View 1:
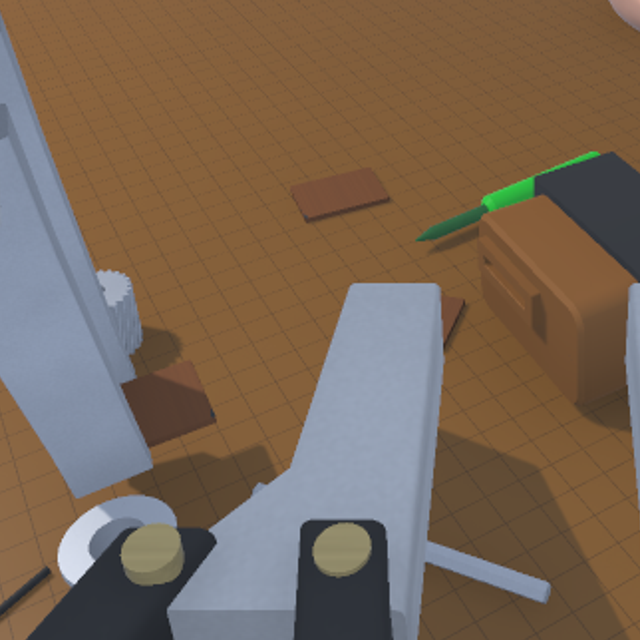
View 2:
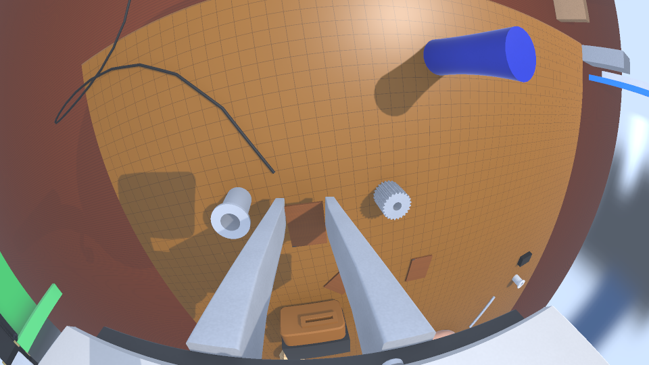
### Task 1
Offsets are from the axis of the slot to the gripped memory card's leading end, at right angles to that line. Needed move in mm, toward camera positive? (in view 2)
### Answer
2.3 mm
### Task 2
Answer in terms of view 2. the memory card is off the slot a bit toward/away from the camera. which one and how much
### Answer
away, 2.3 mm
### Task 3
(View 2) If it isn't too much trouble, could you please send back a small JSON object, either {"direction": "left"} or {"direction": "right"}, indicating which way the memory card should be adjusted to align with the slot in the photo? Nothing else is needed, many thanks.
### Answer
{"direction": "left"}
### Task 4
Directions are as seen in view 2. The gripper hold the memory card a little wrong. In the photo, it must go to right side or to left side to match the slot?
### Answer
Left side
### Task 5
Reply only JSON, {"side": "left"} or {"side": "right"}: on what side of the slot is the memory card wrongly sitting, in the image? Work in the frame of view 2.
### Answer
{"side": "right"}
